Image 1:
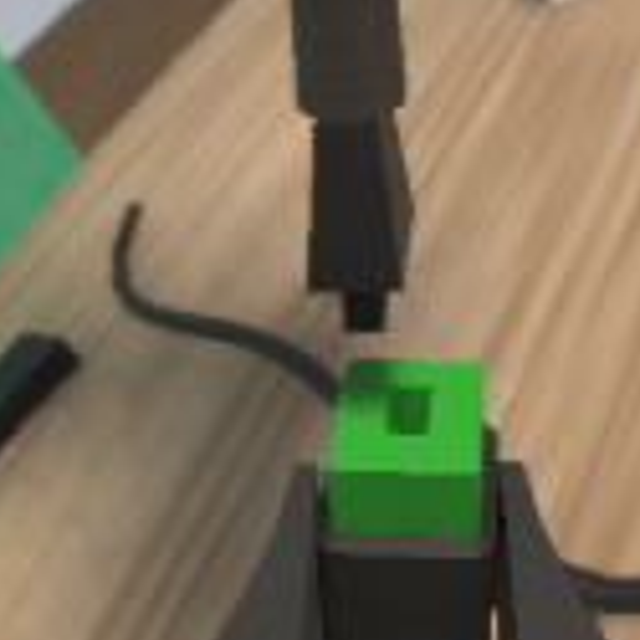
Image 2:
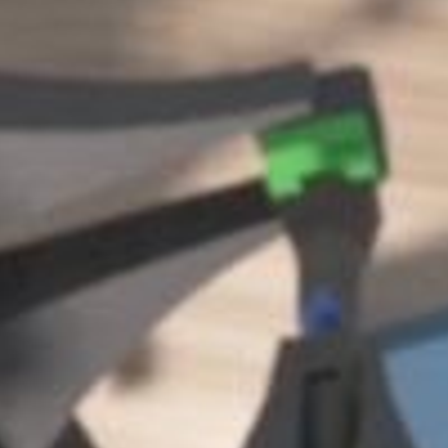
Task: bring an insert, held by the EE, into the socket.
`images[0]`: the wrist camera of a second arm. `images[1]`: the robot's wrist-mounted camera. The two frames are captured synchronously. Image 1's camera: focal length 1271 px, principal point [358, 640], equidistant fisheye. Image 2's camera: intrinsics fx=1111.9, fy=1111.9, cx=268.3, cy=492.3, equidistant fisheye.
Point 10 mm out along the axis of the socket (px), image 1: [406, 310]
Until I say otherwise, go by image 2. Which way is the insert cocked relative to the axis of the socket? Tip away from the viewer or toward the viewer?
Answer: Away
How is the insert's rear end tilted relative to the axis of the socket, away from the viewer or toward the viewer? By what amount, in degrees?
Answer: Toward, 2°
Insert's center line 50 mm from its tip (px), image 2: [329, 414]
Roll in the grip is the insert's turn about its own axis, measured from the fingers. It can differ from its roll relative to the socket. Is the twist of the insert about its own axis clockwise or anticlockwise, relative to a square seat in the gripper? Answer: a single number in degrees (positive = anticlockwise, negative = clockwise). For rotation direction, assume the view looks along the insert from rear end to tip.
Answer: 13
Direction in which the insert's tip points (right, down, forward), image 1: [0.07, 0.70, 0.71]
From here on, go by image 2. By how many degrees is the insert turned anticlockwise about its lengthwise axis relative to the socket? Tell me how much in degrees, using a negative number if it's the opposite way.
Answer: 0
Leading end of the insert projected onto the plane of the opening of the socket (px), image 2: [330, 158]
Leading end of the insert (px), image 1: [367, 312]
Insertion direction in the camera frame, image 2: [0.06, -0.72, 0.69]
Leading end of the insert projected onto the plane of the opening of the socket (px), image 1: [371, 393]
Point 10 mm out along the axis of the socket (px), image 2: [320, 214]
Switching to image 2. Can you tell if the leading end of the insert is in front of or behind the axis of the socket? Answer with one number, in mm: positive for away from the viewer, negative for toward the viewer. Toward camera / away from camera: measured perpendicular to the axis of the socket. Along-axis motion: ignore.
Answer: -3.8
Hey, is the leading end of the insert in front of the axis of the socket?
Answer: Yes
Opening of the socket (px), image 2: [321, 180]
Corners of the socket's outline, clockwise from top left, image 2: [296, 174], [341, 165], [347, 185], [302, 194]
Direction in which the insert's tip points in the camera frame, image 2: [0.04, -0.70, 0.71]
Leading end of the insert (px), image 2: [329, 186]
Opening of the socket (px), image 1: [408, 409]
